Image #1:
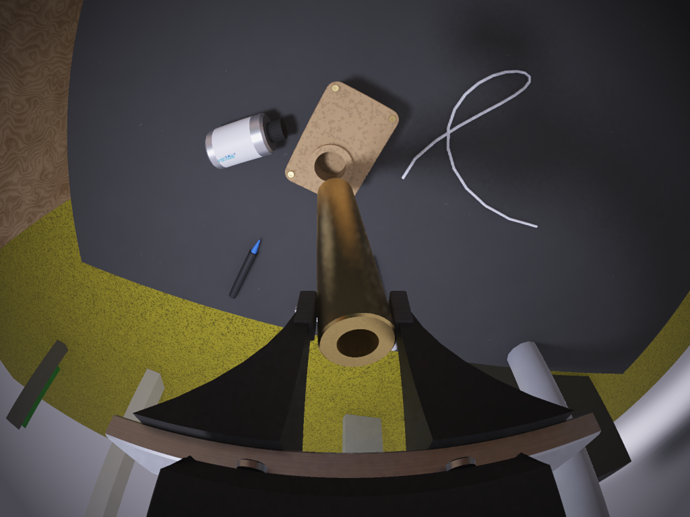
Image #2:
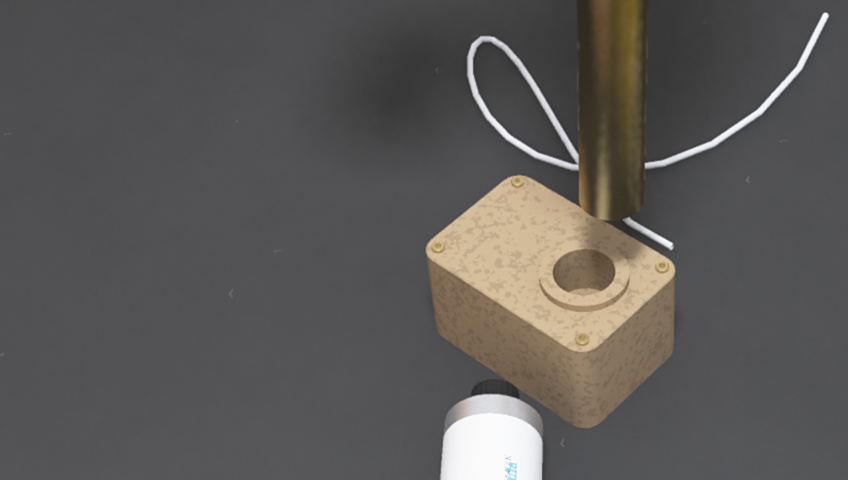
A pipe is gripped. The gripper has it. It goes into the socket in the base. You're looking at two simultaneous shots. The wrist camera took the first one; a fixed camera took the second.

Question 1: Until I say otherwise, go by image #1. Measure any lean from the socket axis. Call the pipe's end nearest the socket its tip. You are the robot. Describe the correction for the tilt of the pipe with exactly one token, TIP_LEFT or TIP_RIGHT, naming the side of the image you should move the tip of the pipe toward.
TIP_RIGHT

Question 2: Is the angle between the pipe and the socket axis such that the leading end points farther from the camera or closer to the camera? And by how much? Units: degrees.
farther, 1°

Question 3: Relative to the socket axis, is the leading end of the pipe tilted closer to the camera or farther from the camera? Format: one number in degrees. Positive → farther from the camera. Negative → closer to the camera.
1

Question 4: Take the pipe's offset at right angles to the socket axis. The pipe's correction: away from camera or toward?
Toward the camera.

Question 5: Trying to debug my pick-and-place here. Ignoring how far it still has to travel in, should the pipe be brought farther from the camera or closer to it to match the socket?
Closer

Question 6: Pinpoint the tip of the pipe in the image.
(335, 195)

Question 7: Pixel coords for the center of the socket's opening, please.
(330, 166)

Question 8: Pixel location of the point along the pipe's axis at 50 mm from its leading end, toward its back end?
(340, 231)

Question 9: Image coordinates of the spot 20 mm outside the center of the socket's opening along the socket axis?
(328, 174)

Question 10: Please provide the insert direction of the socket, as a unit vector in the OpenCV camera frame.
[0.00, -0.53, 0.85]

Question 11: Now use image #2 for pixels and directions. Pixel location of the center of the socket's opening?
(583, 271)

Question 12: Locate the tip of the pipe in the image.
(611, 199)

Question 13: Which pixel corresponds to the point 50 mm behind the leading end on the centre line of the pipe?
(612, 80)

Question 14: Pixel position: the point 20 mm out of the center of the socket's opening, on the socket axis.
(582, 233)

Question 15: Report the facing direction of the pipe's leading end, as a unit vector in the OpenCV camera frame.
[0.07, 0.75, 0.66]

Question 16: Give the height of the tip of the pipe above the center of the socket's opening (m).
0.0334 m

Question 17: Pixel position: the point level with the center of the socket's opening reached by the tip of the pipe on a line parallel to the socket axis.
(612, 265)

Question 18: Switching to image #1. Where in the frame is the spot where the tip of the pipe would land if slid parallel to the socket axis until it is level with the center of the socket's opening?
(337, 179)

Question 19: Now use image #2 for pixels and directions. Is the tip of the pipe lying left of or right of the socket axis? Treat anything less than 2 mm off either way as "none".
right

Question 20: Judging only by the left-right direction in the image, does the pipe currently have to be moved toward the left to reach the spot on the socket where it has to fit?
Yes
